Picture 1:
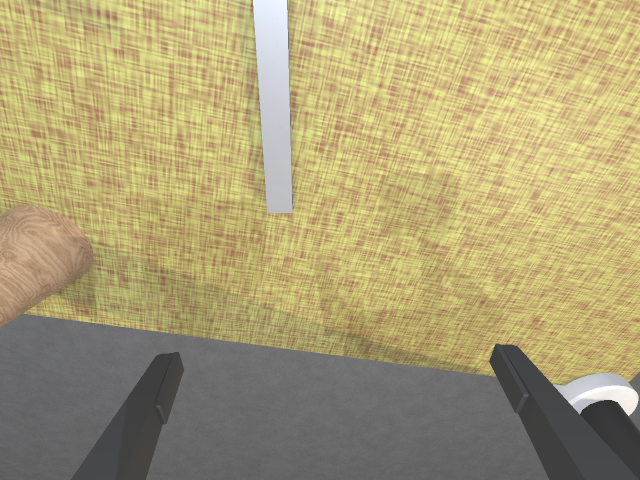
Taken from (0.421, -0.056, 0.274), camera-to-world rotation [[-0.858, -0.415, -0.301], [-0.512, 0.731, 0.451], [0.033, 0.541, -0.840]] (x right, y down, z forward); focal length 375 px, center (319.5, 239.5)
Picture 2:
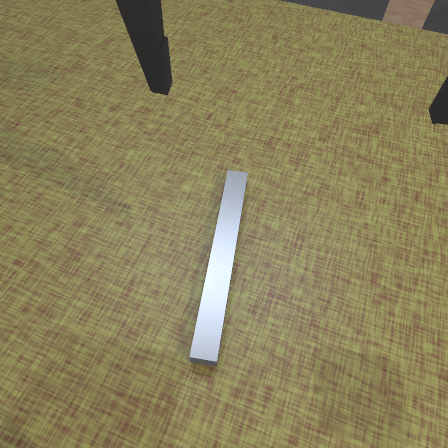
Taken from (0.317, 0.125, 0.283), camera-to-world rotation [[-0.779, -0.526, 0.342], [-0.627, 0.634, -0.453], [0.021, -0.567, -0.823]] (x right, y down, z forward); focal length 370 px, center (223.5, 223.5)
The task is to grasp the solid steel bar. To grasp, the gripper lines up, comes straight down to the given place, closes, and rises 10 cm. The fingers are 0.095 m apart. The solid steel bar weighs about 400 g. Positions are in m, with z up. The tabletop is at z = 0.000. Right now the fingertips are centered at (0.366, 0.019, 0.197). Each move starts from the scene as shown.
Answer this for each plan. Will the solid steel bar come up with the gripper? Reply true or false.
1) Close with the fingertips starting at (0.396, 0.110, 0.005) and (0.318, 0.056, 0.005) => false
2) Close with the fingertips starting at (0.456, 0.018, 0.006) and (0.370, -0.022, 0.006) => true
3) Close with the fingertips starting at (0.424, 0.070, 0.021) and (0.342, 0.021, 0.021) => false
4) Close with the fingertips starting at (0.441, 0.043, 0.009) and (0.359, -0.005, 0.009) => true
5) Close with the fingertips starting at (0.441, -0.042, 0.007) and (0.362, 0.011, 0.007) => false
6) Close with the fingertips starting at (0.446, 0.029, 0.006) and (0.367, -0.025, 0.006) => true
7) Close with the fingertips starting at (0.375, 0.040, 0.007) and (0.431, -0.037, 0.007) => false
